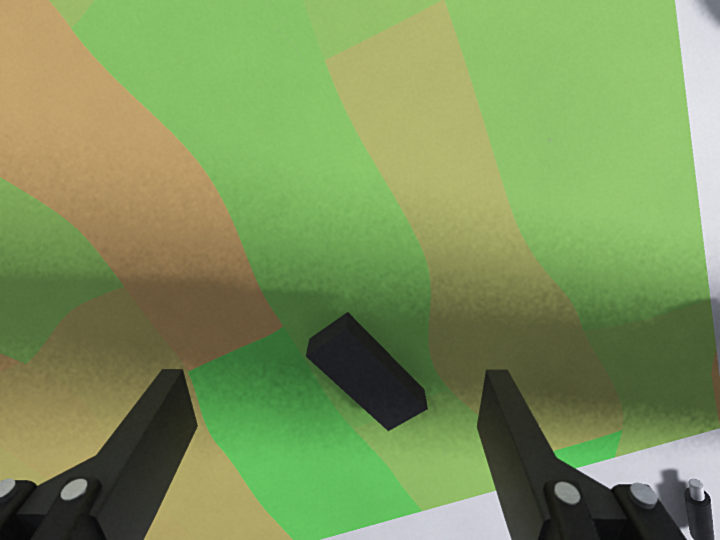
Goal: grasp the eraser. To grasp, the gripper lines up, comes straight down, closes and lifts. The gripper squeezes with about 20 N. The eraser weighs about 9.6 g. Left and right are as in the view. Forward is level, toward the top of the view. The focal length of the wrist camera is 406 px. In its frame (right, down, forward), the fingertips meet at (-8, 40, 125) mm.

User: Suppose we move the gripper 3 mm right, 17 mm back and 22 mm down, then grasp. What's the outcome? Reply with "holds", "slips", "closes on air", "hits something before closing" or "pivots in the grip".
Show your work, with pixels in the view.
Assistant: Open fingertips: (230, 390) and (468, 390)
Their height above the table: 20 mm
Way in: clear.
Between the pads: nothing. They close 8 mm short of it.
Answer: closes on air
